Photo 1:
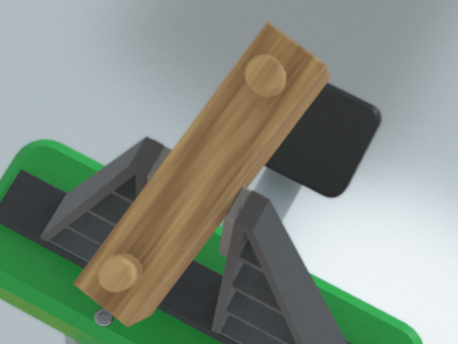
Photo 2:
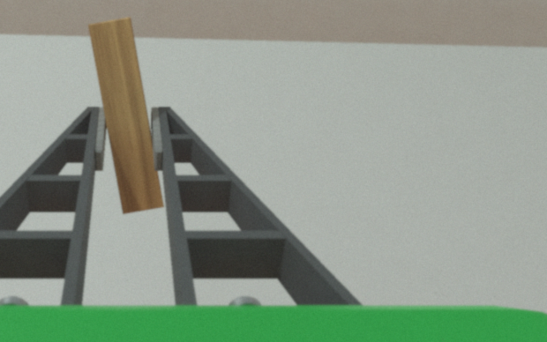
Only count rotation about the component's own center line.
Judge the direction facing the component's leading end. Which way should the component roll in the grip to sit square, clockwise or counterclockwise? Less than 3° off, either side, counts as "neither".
Counterclockwise
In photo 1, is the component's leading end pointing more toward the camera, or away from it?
Toward
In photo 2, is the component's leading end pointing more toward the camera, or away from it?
Away
